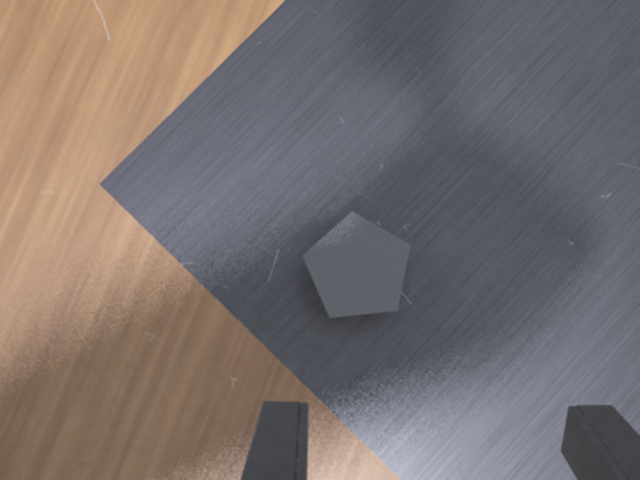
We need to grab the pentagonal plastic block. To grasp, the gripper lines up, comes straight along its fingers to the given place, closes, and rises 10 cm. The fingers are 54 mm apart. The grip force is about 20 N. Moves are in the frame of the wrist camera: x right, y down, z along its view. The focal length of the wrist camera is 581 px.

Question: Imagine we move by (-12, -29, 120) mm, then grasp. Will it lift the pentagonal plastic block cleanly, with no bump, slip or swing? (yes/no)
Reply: yes
